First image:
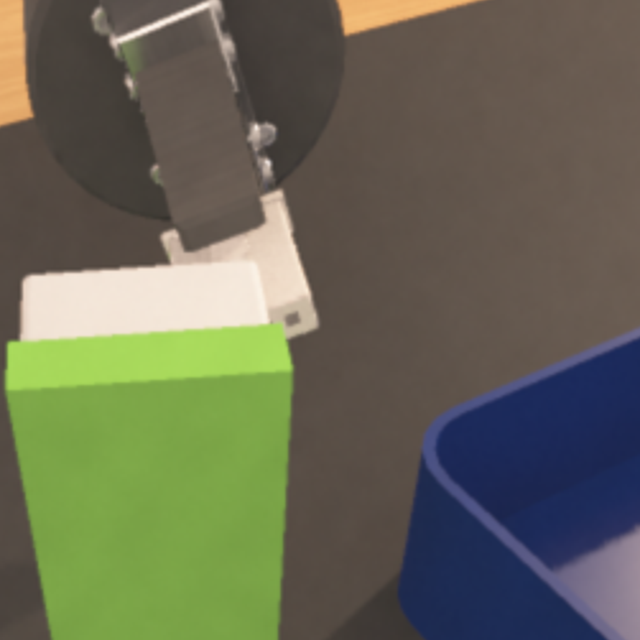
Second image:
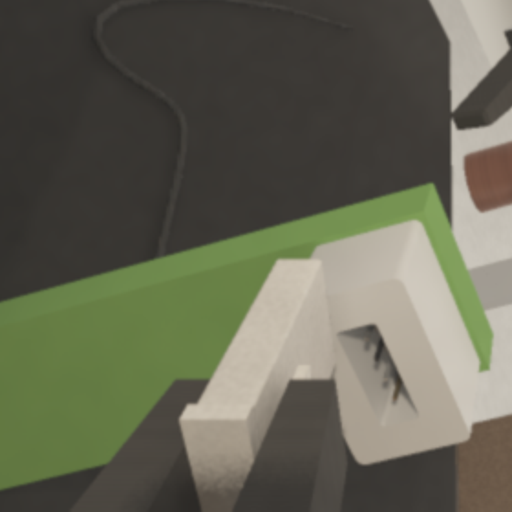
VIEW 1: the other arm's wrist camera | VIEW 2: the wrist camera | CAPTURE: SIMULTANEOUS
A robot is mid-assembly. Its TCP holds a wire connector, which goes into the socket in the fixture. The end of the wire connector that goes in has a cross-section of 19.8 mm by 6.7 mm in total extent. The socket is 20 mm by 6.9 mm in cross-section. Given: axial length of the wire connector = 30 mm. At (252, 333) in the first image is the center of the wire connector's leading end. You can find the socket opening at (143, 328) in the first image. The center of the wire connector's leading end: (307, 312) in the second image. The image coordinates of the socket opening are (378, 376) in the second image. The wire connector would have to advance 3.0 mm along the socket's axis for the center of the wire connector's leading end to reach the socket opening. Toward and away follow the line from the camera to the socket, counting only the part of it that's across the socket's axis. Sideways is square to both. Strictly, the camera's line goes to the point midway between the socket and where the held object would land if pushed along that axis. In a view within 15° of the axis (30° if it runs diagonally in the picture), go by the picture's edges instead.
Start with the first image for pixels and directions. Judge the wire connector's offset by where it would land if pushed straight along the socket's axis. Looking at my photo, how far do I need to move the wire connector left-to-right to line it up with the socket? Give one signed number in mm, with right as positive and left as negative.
-16.2 mm

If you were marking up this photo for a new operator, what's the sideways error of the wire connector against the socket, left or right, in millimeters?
Right, 16.2 mm

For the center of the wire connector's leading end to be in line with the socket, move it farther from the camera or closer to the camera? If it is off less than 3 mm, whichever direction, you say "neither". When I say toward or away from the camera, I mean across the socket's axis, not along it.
Closer

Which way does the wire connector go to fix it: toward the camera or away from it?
Toward the camera, 5.9 mm.

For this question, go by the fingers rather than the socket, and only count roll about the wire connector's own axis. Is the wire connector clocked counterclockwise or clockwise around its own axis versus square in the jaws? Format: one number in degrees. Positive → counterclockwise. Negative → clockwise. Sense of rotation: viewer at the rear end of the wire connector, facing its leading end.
0

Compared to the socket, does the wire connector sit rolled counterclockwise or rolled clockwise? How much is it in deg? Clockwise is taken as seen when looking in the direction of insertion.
17° clockwise

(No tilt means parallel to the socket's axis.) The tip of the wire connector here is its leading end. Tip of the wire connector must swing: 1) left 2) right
1

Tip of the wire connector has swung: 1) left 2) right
2

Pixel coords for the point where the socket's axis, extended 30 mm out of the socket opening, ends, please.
(135, 221)

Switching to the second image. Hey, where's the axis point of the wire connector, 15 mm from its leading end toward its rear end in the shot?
(273, 389)

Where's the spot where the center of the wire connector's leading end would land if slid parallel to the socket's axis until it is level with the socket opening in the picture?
(313, 300)

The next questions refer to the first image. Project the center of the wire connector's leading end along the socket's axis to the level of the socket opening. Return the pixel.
(255, 344)
